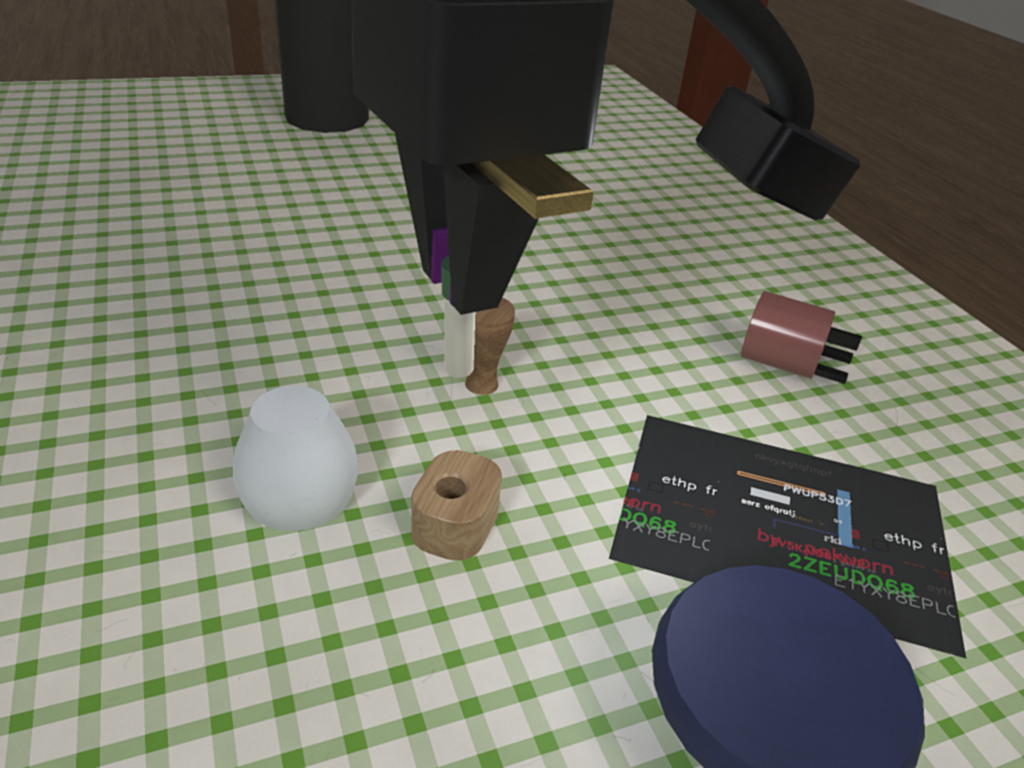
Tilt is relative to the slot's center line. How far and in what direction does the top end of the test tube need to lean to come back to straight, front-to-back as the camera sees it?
2.6° away from the camera
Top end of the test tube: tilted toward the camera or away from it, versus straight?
Toward
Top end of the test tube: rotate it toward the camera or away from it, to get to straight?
Away
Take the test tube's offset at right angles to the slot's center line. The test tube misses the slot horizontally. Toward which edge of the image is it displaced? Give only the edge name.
right
